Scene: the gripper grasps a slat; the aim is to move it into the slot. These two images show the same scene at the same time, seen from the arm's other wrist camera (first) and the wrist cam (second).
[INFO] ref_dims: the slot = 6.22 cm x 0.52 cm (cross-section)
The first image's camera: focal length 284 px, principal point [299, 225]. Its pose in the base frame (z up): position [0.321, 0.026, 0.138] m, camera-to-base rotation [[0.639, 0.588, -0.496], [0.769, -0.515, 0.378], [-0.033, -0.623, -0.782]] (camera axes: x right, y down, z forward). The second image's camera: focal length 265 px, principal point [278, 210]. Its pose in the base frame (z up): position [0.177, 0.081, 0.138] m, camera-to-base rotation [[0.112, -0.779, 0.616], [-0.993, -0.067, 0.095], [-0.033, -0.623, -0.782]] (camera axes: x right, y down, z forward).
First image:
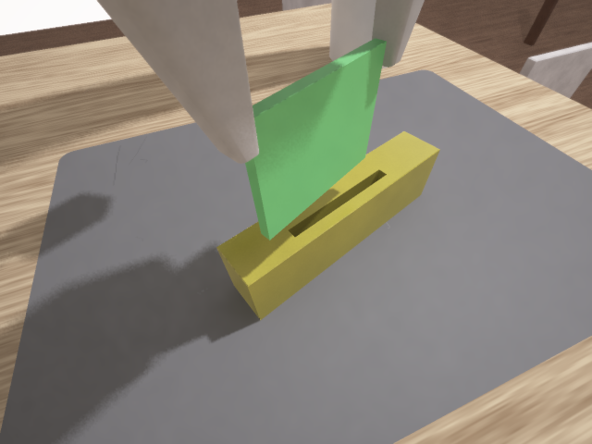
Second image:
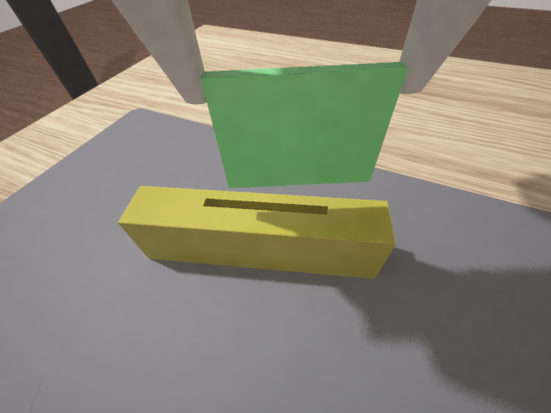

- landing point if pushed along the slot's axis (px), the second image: [297, 206]

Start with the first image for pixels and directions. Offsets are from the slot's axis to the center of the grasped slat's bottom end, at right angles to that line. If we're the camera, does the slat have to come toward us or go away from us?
away from us

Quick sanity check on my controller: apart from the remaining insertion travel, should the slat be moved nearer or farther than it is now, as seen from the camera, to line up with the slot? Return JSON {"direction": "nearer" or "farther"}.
{"direction": "farther"}
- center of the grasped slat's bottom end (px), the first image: [318, 191]
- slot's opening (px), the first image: [341, 200]
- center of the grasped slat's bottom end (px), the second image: [298, 181]
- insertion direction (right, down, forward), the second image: [0.03, 0.62, 0.78]
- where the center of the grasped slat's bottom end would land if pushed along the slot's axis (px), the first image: [318, 218]

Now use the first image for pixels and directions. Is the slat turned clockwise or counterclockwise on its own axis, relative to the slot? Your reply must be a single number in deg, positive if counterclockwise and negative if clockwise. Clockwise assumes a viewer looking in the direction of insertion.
8.3

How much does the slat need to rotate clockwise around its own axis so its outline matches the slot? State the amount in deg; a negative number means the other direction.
8.3
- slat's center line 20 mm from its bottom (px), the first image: [320, 152]
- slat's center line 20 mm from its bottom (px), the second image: [300, 144]
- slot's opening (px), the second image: [264, 206]
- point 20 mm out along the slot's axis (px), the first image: [344, 168]

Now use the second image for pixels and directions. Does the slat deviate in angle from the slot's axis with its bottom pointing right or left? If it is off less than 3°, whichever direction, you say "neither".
neither
